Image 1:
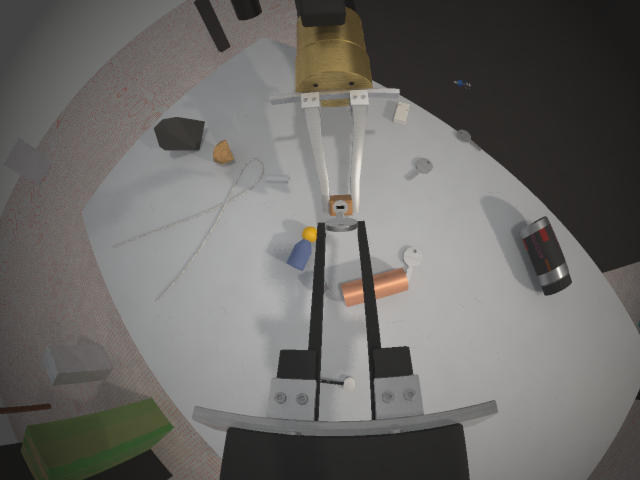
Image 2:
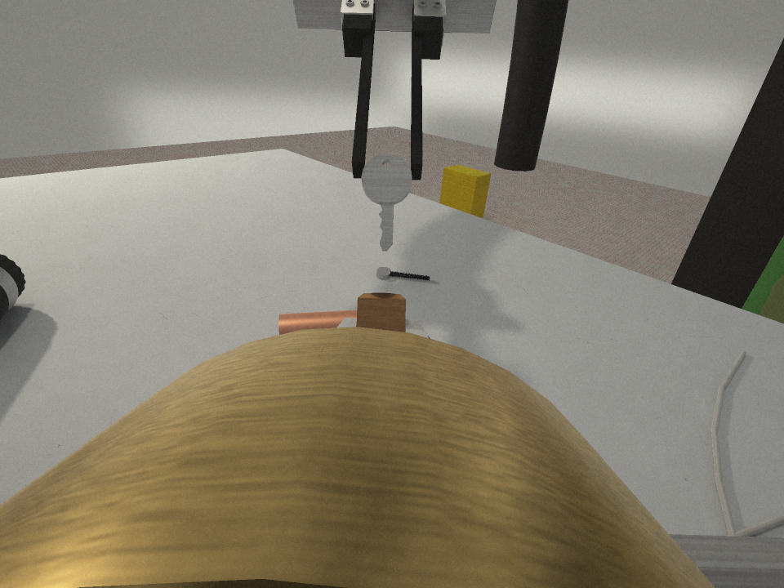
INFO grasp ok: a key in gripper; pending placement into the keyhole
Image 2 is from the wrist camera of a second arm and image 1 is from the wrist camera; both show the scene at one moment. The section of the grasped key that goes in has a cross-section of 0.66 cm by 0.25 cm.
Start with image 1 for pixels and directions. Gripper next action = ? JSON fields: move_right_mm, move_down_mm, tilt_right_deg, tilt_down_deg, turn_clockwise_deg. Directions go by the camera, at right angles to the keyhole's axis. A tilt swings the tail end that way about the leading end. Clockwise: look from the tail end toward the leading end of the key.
{"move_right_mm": 0.0, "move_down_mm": 0.0, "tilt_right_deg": 0, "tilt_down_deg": 0, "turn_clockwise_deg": 0}
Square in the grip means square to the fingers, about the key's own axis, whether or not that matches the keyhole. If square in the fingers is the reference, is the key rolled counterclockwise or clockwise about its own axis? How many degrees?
Hard to tell from this view: somewhere between 14° clockwise and 17° counterclockwise. I'd look again from closer, or from another side.
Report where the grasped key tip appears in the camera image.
(340, 212)
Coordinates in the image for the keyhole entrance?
(340, 207)
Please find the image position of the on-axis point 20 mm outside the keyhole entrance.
(340, 213)
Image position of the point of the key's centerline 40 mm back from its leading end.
(341, 228)
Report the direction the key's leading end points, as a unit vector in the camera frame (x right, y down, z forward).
[0.06, -0.34, 0.94]
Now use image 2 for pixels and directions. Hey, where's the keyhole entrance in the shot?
(383, 294)
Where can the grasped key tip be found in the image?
(384, 250)
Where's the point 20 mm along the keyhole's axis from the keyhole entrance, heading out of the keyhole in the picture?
(384, 247)
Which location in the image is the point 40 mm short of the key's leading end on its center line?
(387, 159)
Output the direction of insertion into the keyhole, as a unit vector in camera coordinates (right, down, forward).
[-0.03, 0.99, -0.11]
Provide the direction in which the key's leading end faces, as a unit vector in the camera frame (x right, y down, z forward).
[-0.03, 0.99, -0.11]
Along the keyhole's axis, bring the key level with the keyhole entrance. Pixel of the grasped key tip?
(383, 294)
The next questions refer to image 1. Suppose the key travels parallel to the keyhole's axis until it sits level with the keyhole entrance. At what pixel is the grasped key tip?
(340, 207)
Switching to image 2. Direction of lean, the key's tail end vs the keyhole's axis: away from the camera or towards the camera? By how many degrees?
0°
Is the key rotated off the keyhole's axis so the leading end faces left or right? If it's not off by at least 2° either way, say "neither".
neither
